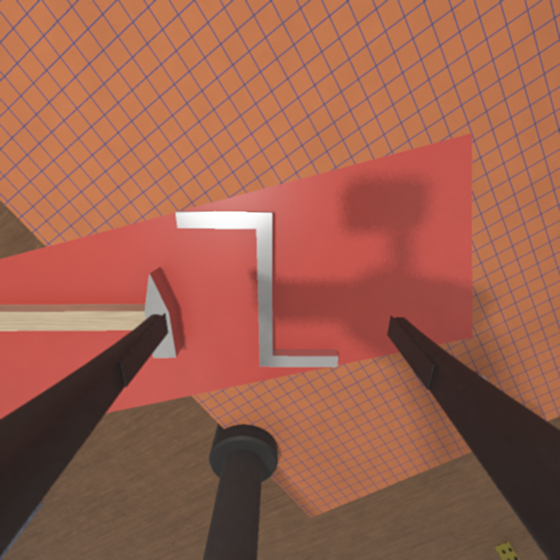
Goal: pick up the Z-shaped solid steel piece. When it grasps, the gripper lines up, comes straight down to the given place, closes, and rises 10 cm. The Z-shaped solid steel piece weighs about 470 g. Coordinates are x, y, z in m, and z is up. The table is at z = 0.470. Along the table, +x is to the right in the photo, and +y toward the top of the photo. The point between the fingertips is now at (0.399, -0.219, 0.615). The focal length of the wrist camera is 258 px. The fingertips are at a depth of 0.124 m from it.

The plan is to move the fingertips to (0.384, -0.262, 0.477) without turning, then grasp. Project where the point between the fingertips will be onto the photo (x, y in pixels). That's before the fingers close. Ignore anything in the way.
(264, 294)

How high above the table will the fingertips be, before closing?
0.007 m

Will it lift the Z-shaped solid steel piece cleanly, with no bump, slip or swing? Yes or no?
Yes
